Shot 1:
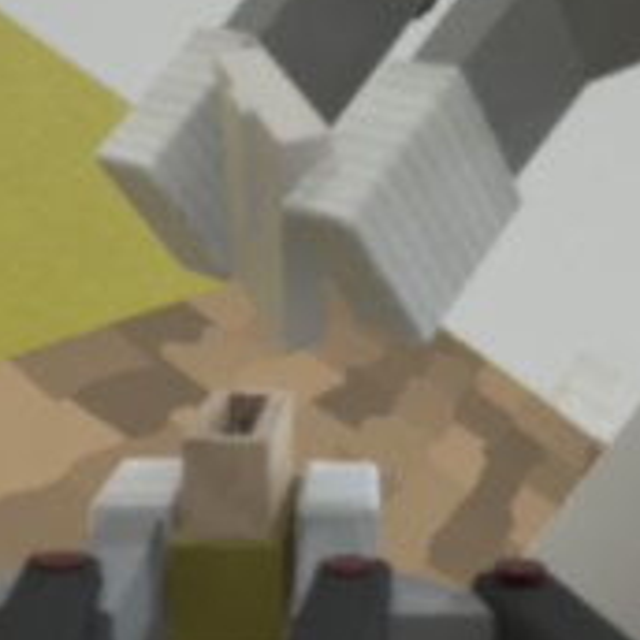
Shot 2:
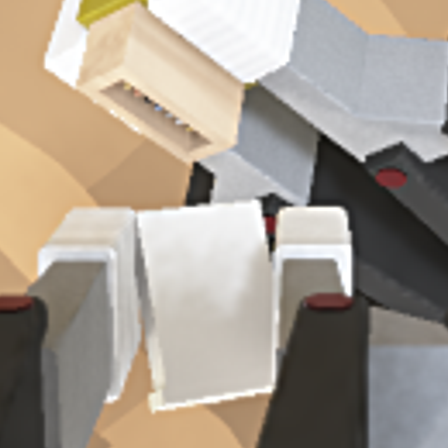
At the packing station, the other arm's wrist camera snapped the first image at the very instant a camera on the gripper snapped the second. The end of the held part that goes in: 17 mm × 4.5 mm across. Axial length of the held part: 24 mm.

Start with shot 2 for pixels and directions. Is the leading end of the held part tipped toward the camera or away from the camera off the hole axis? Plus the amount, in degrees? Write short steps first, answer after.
If it were straight, the held part would be seen about 61° from end-on
It's seen about 77° from end-on
Its tail end leans 77 - 61 = 16° away from the camera, so its leading end points toward the camera
Answer: 16° toward

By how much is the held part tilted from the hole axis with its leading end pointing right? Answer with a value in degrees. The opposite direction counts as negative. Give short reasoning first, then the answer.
Leading end at [192, 210]
20 mm back along its center line: [221, 362]
If it were straight, that would be at [168, 352]
The difference has a component of 55.3 px right
At about 8.1 px/mm, that's 55.3 / 8.1 = 6.8 mm
Its tail end leans asin(6.8 / 20) = 20° that way, so its leading end points left
Answer: -20

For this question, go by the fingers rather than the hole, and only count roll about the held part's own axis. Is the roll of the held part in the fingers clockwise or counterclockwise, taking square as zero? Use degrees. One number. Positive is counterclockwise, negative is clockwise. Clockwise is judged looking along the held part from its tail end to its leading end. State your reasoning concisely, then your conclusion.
Across its leading end, its midline runs from [130, 216] to [252, 204]
Square in the fingers, that would run from [128, 222] to [257, 197]
So it's rolled about 25° clockwise
Answer: -25

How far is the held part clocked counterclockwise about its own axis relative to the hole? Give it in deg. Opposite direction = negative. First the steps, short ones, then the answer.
Across its leading end, its midline runs from [130, 216] to [252, 204]
Matched to the hole, that would run from [146, 207] to [235, 212]
So it's rolled about 27° counterclockwise
Answer: 27

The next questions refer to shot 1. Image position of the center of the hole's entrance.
[239, 412]

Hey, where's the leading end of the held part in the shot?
[275, 305]

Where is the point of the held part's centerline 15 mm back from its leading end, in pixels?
[272, 179]

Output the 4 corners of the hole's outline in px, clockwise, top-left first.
[229, 393], [271, 394], [251, 435], [205, 433]

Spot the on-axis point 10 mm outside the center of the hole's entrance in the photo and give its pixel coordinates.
[239, 324]

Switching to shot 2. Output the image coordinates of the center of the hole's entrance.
[156, 117]

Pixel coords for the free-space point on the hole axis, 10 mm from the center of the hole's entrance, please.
[144, 180]

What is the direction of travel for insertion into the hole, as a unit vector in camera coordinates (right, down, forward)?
[0.10, -0.83, 0.55]

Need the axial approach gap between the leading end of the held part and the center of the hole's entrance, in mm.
13.2

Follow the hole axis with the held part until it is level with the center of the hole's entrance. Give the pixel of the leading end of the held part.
[207, 126]

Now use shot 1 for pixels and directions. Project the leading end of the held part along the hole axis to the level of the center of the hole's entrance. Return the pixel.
[275, 426]

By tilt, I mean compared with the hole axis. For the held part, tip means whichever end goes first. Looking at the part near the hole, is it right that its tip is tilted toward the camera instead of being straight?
No

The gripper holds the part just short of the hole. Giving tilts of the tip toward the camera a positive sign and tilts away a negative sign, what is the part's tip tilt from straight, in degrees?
-25°

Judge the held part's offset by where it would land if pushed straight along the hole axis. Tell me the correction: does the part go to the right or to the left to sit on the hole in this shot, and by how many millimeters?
To the left, 3.9 millimeters

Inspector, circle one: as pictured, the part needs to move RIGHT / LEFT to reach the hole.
Left
